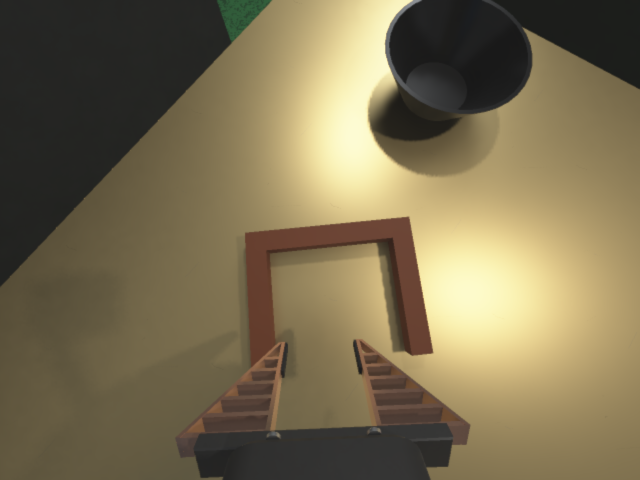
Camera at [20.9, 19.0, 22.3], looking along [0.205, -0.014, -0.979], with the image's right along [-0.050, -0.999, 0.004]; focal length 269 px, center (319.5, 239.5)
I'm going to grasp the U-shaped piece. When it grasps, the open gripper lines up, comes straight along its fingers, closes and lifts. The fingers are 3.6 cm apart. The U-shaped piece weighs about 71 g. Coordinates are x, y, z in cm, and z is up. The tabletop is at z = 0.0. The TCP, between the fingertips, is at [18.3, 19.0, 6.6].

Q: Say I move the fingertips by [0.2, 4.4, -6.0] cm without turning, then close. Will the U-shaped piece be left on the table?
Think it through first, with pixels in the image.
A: Open fingertips: [239, 331] and [286, 329]
Their height above the table: 0.7 cm
Way in: clear.
The fingers overlap it by 1.2 cm from their tips.
Width at the pads: 1.6 cm
Once gripped, the pads press on it head-on.
Weight: about 71 g
Center of mass: [332, 272]
The pads can hold that.
Answer: No.

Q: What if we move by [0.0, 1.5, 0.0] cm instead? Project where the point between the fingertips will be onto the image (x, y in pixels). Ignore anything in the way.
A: [293, 345]

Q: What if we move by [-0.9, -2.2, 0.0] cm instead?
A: [361, 359]
